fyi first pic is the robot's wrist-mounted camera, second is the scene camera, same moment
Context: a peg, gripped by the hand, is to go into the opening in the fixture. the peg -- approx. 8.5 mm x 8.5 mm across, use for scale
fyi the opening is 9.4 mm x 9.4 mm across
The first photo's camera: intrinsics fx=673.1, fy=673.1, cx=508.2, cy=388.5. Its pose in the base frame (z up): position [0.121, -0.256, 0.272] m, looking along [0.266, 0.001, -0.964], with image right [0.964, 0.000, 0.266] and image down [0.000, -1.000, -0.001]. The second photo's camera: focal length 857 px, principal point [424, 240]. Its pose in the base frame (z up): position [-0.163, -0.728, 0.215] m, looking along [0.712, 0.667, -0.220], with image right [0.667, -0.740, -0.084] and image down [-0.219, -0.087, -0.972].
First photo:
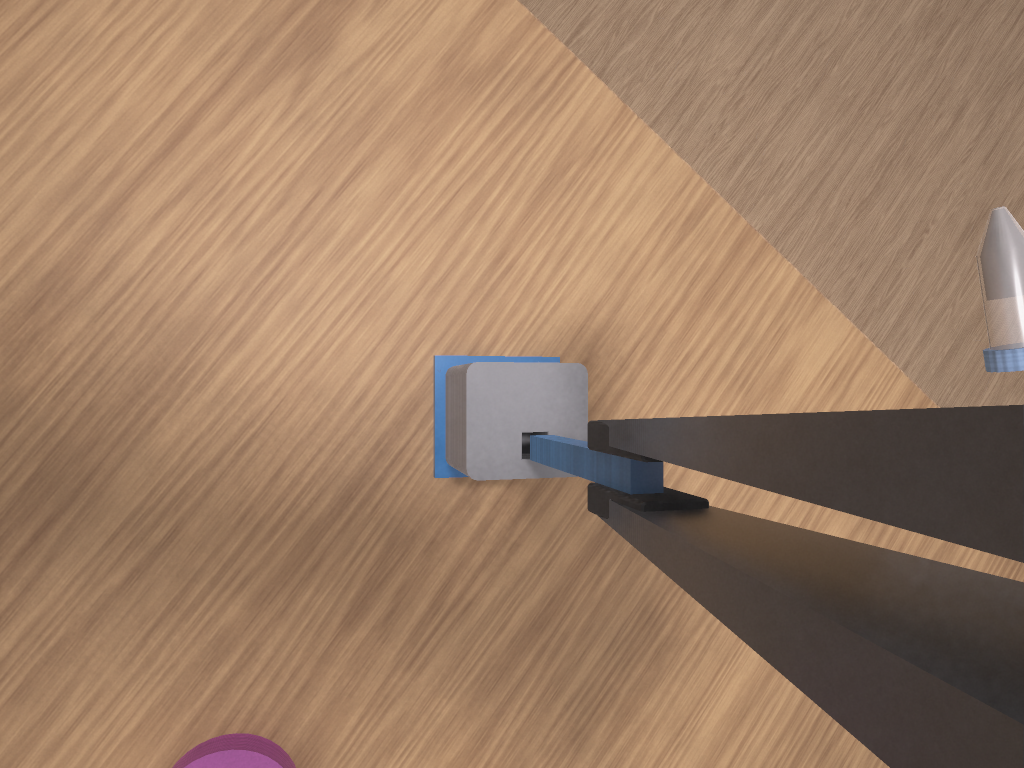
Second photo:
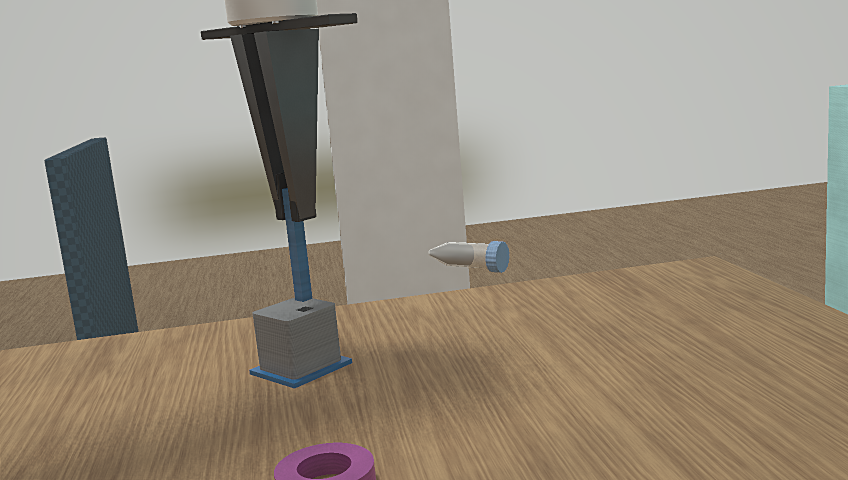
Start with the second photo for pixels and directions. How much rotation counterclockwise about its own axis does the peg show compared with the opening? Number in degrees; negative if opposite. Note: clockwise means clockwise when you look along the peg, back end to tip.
0

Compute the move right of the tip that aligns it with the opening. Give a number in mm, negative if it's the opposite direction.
-0.2
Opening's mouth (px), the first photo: [535, 445]
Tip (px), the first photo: [541, 447]
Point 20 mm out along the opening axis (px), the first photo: [553, 450]
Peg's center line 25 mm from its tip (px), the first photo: [567, 454]
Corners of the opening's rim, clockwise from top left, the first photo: [522, 432], [547, 432], [547, 458], [522, 459]
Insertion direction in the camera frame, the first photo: [-0.27, 0.00, 0.96]
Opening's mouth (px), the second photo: [304, 308]
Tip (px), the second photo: [303, 299]
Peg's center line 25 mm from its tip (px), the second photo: [299, 264]
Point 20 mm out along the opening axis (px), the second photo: [301, 281]
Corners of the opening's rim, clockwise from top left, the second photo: [295, 309], [305, 306], [314, 308], [303, 311]
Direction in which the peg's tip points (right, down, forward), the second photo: [0.08, 0.97, 0.22]
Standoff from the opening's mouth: 6.7 mm
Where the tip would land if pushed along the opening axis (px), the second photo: [305, 308]
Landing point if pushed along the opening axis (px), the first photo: [535, 445]
